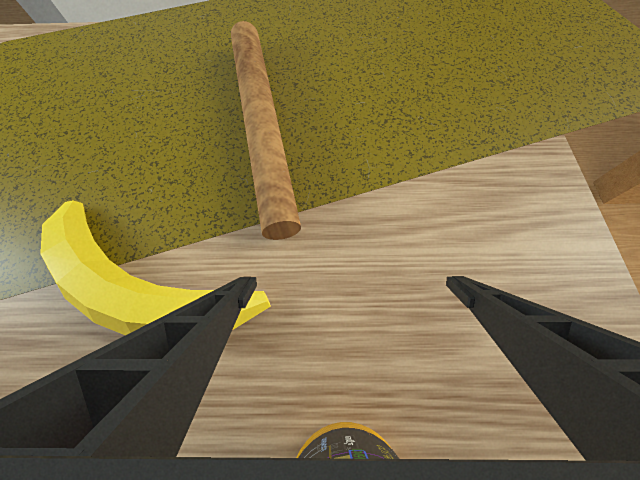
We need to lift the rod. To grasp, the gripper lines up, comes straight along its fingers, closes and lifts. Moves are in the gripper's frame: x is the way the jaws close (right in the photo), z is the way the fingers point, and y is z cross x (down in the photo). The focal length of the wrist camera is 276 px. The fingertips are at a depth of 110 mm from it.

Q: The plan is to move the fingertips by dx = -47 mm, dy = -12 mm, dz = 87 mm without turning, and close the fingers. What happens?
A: It's held firmly, and lifts cleanly.
